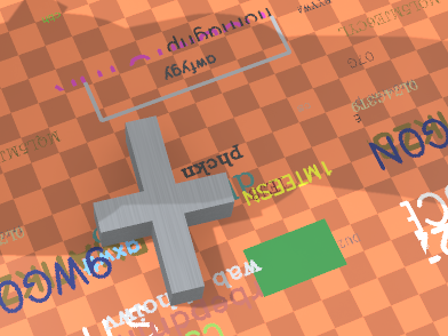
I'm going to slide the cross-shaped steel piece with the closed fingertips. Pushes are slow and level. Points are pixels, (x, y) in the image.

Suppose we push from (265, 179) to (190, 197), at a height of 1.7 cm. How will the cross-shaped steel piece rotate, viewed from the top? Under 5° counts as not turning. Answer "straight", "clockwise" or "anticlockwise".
straight
